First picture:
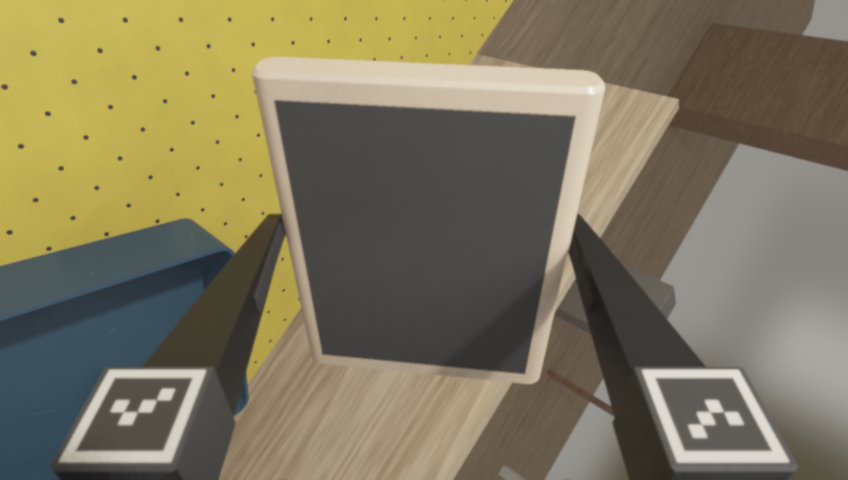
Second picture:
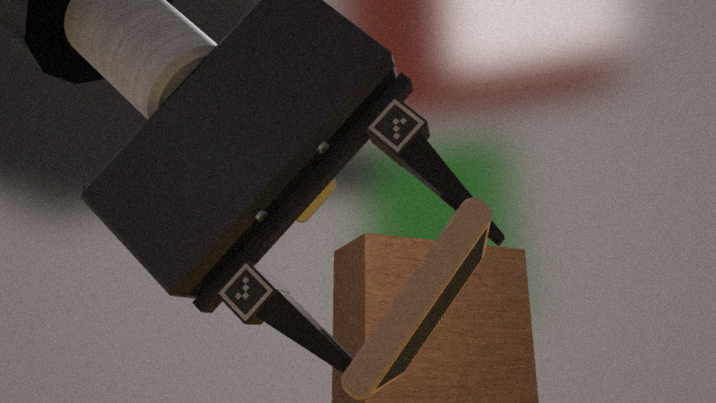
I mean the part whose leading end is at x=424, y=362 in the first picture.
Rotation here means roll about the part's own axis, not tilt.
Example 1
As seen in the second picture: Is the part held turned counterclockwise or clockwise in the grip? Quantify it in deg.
counterclockwise, 7 degrees

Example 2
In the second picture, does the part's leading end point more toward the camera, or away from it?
toward

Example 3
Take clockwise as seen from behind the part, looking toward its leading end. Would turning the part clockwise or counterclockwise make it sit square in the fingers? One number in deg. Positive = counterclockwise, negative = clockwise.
7

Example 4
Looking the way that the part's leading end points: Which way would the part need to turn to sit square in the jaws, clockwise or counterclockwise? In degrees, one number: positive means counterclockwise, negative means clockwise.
7

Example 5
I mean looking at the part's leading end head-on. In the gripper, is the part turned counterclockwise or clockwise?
counterclockwise
